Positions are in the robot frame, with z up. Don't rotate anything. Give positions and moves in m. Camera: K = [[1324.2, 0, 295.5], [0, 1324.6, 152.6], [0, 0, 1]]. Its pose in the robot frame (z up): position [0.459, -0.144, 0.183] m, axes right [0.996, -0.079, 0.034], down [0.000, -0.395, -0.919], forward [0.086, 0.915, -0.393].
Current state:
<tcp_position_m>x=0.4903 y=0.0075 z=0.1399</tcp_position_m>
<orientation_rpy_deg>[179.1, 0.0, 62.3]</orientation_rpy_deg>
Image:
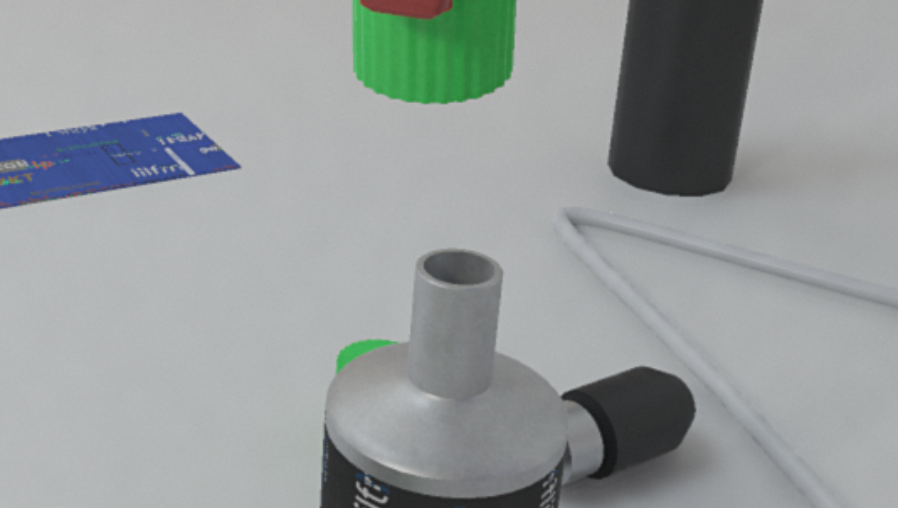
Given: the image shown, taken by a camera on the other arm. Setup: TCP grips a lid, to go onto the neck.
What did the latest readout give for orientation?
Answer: [179.1, 0.0, 62.3]

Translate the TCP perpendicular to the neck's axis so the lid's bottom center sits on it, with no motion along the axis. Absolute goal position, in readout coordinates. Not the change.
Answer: x=0.5015 y=0.0300 z=0.1399

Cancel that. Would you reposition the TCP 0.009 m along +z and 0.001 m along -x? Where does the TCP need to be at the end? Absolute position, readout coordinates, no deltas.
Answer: x=0.4893 y=0.0075 z=0.1489
